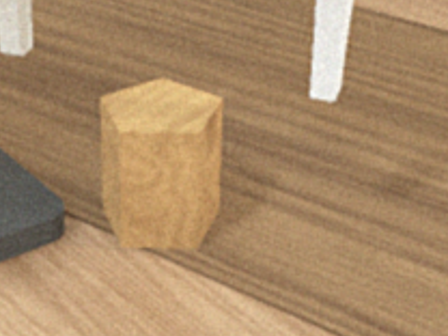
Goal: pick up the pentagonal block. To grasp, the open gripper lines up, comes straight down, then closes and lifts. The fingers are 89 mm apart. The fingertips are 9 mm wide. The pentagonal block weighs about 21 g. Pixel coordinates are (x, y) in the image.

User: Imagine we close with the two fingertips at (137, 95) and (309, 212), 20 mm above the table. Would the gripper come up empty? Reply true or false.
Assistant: true
